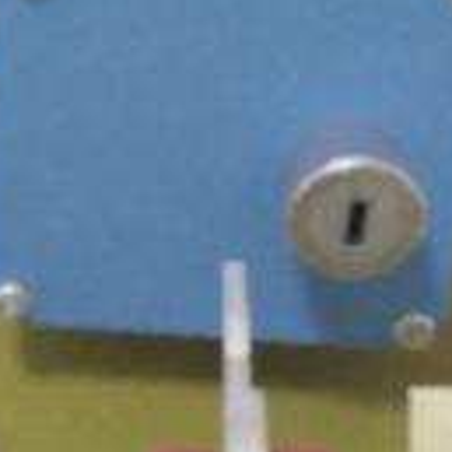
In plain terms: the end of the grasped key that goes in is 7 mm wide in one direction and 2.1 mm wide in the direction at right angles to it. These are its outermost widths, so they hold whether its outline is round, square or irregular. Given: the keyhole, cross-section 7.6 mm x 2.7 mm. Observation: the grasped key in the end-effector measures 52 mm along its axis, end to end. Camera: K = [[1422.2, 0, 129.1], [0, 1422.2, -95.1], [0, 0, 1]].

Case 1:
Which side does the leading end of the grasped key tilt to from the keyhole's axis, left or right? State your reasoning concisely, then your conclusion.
Leading end at (233, 270)
20 mm back along its center line: (237, 385)
If it were straight, that would be at (246, 386)
The difference has a component of 8.8 px left
At about 9.55 px/mm, that's 8.8 / 9.55 = 0.9 mm
Its rear end leans asin(0.9 / 20) = 3° that way, so its leading end points right
Final answer: right

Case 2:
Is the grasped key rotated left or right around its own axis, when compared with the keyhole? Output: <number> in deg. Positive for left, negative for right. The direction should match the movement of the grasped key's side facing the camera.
+5

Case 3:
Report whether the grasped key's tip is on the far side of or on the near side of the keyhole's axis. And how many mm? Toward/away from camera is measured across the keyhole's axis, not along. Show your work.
Leading end at (233, 270), keyhole at (356, 222)
Gap along the axis ≈ 26.8 mm
Pushed straight in, it lands at (220, 150)
Its miss has a component of 94.1 px to the near side
Scale that way ≈ 6.26 px/mm
Offset = 94.1 / 6.26 = 15.0 mm
Final answer: 15.0 mm to the near side

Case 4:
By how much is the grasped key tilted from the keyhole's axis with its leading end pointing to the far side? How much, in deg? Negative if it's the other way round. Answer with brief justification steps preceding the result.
Leading end at (233, 270)
20 mm back along its center line: (237, 385)
If it were straight, that would be at (246, 386)
The difference has a component of 2.0 px to the near side
At about 7.73 px/mm, that's 2.0 / 7.73 = 0.3 mm
Its rear end leans asin(0.3 / 20) = 1° that way, so its leading end points to the far side
Final answer: +1

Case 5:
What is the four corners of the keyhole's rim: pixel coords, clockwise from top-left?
(350, 198), (370, 199), (362, 246), (342, 244)

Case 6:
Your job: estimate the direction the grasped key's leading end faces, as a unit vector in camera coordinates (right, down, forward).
[0.05, -0.36, 0.93]

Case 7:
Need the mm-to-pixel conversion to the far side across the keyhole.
6.1

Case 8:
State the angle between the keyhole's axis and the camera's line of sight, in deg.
35
